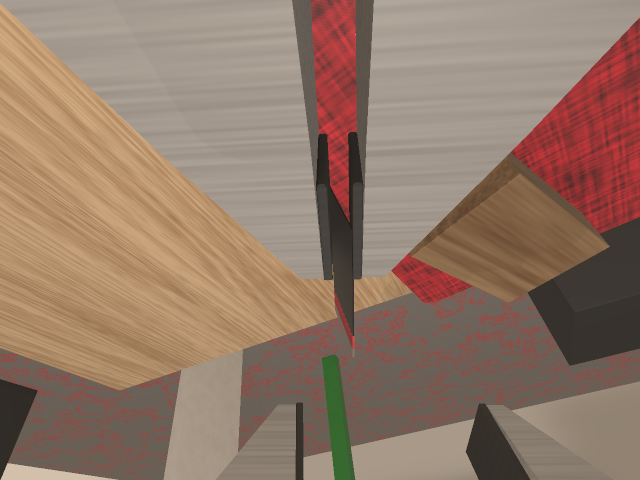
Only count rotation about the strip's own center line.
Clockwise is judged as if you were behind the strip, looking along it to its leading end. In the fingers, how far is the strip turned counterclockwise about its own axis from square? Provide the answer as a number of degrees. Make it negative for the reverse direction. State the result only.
+16
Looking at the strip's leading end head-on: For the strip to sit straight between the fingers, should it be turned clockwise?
no
